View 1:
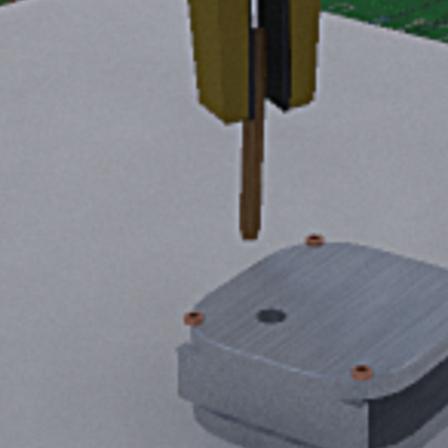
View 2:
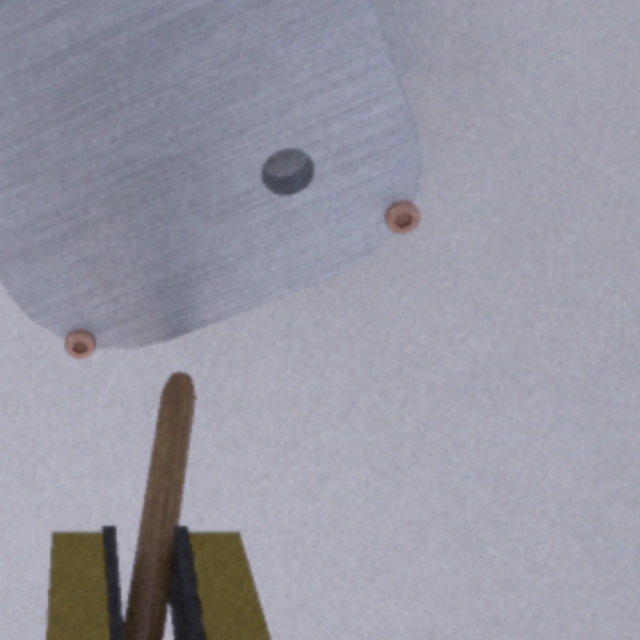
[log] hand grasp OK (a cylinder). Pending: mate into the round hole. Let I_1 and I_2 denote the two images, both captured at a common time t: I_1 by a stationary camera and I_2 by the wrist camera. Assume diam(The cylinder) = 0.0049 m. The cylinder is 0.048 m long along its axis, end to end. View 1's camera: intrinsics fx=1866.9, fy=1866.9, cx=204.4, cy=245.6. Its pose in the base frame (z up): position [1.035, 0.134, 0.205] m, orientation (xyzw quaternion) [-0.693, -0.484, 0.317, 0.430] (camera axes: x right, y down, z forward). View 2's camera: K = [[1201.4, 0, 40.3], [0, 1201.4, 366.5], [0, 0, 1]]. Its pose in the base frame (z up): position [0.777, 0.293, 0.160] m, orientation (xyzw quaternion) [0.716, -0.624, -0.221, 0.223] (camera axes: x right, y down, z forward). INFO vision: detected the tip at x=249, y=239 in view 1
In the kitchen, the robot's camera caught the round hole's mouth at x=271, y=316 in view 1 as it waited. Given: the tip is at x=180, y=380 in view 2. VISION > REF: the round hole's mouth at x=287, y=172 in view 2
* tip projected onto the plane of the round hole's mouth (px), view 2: x=179, y=370
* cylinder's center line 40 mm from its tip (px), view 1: x=255, y=63
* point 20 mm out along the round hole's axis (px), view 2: x=310, y=254

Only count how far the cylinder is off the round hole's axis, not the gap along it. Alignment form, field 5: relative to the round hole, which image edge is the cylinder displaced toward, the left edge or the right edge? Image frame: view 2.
Left edge

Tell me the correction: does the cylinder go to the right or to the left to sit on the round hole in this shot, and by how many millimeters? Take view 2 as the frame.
To the right, 18 millimeters

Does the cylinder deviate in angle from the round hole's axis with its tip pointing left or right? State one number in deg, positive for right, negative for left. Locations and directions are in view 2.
+10.7

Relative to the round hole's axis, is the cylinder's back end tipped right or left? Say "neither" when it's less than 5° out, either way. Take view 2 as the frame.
left
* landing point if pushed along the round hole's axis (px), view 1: x=249, y=248
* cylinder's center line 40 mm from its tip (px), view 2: x=144, y=626
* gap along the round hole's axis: 0.002 m

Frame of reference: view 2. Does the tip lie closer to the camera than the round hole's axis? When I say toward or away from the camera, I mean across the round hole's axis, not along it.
no

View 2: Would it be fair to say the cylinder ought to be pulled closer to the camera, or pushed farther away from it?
pulled
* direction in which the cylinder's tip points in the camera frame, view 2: [0.19, -0.72, 0.67]
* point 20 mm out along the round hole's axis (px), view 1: x=270, y=230
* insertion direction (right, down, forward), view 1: [0.02, 0.90, 0.43]

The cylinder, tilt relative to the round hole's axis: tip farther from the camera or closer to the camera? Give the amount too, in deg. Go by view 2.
closer, 8.5°

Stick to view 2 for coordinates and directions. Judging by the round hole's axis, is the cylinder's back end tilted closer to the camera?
no

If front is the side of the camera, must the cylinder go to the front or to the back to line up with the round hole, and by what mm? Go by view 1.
To the front, 33 mm.

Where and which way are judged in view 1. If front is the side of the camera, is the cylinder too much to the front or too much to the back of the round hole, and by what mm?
Too much to the back, 33 mm.
